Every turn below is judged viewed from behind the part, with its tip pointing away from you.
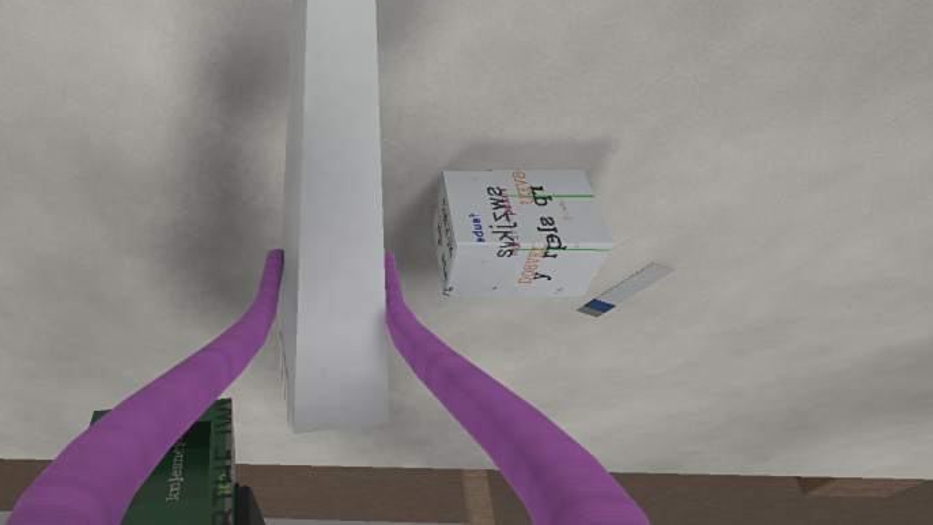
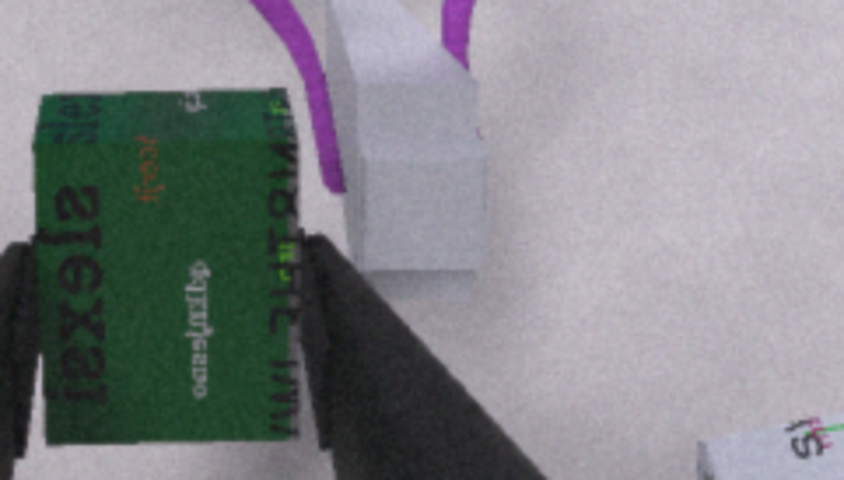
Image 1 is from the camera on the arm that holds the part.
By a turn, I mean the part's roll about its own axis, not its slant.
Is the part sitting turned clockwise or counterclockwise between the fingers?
Counterclockwise

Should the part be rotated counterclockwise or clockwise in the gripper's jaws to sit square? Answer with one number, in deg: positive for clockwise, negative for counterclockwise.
+10
